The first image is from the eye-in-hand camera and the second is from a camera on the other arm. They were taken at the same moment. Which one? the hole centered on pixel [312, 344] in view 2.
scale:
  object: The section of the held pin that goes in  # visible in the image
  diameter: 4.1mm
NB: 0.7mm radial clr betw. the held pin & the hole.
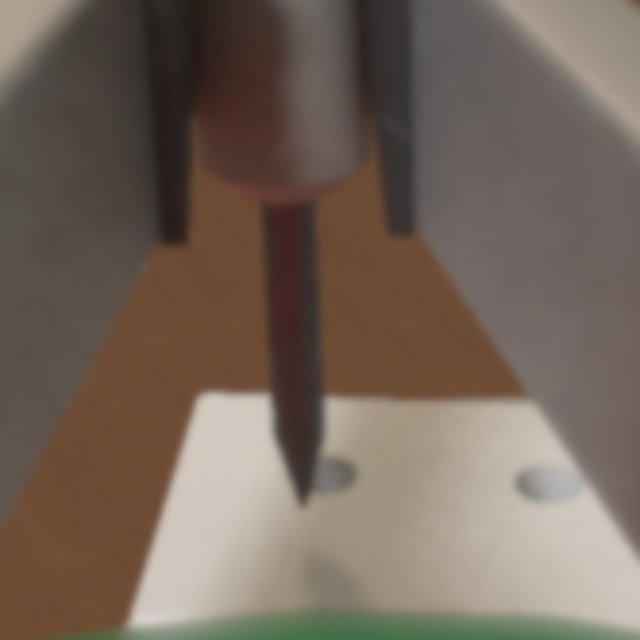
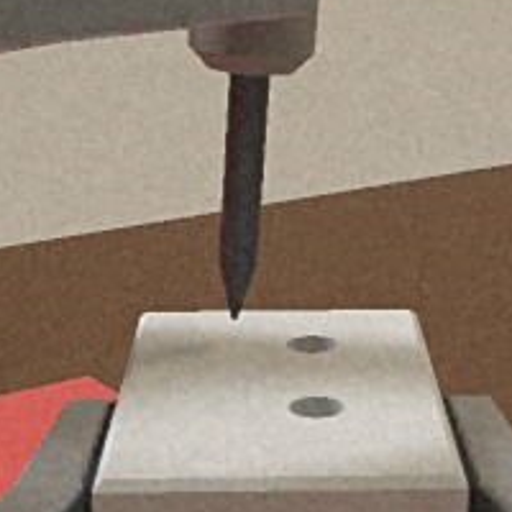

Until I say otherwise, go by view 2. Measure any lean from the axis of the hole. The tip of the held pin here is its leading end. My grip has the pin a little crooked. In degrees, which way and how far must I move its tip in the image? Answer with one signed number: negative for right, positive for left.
-5°
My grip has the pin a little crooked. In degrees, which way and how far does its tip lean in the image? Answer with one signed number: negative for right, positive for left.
5°
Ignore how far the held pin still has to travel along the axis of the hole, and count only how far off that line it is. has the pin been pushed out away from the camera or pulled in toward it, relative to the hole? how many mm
pushed out away from the camera, 0.7 mm
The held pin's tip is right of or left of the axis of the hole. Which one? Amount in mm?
left, 8.3 mm
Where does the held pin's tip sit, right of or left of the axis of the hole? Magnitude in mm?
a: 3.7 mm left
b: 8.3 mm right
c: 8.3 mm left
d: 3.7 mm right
c
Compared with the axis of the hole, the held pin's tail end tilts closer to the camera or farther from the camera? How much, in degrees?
farther, 1°
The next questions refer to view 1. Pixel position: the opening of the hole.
(324, 474)
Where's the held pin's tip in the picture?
(303, 506)
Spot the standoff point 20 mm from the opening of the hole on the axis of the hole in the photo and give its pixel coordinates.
(314, 251)
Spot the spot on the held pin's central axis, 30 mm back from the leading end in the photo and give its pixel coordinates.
(284, 134)
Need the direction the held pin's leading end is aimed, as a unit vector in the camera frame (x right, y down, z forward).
[0.05, 0.97, 0.24]
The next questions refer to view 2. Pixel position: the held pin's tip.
(234, 319)
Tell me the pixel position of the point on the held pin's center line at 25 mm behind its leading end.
(249, 83)
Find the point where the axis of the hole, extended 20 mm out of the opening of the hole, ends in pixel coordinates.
(311, 159)
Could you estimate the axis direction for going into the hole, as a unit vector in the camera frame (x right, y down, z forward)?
[0.00, 0.93, 0.38]
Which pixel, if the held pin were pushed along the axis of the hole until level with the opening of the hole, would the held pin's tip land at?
(234, 342)
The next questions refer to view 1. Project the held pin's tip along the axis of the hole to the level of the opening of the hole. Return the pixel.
(304, 536)
